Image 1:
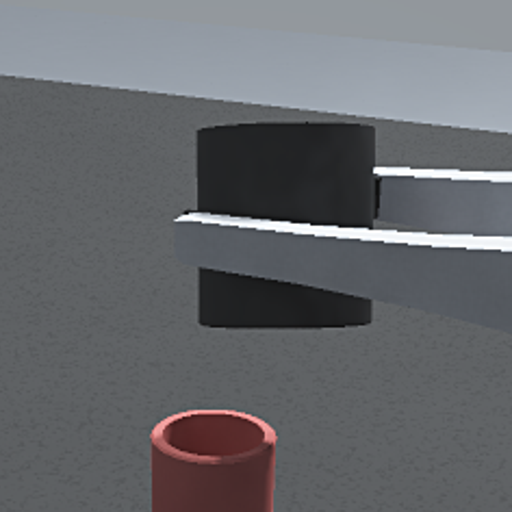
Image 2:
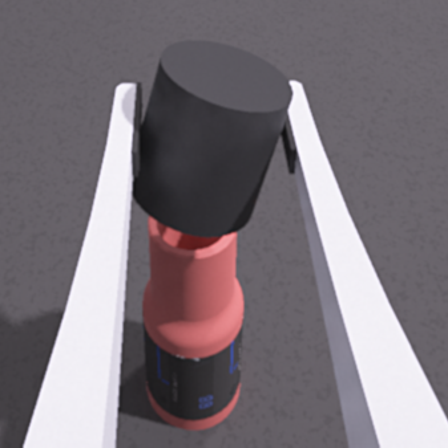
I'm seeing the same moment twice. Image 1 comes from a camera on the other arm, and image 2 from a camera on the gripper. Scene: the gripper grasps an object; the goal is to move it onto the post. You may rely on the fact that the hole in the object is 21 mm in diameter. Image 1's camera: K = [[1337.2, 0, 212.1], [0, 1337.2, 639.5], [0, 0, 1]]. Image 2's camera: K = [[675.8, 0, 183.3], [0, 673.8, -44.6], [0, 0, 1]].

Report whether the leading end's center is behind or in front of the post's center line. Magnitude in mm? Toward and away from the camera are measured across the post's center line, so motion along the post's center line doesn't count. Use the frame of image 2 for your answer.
In front, 10.9 mm

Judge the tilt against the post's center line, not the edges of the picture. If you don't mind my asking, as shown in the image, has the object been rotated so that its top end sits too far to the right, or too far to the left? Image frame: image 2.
Its top end sits 15° too far to the right.

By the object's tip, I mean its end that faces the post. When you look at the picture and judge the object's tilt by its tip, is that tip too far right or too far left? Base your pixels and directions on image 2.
The tip is too far left.

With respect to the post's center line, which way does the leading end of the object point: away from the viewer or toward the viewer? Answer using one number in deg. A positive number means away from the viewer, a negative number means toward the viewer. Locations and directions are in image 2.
-8

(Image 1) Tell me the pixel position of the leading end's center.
[285, 324]

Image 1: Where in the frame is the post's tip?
[213, 433]

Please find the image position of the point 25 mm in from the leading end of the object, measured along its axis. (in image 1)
[285, 138]

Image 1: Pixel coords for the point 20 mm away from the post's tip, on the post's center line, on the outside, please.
[215, 307]

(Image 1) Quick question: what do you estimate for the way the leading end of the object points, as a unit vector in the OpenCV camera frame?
[0.01, 0.96, 0.28]

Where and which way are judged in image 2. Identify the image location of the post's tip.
[192, 220]

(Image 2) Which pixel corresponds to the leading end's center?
[190, 191]

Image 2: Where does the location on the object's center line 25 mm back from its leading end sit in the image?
[225, 78]

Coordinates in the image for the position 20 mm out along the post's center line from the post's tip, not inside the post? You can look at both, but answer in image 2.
[191, 149]

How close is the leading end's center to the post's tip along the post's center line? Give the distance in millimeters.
19.4 mm

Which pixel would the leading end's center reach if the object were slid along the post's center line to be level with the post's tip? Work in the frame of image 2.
[190, 262]

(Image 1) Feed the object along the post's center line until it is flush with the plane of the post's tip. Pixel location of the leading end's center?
[279, 447]
